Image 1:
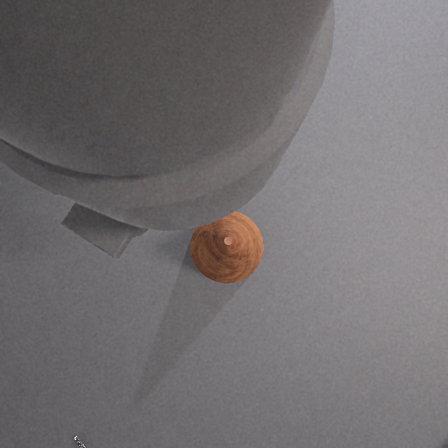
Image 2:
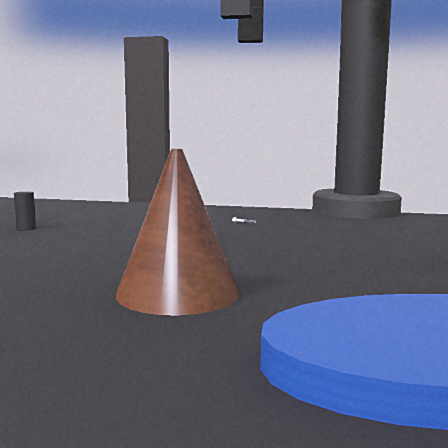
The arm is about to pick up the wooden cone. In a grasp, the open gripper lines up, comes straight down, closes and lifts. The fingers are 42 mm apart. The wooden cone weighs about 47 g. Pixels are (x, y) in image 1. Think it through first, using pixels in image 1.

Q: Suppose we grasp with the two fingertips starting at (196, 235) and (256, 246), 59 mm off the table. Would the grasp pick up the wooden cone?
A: Way in: clear.
The fingers overlap it by 13 mm from their tips.
Width at the pads: 14 mm
Once gripped, the pads press on it about 20° from head-on.
Weight: about 47 g
Center of mass: (227, 245), 0 mm horizontally from the middle of where it's gripped
The pads can hold that.
Answer: Yes
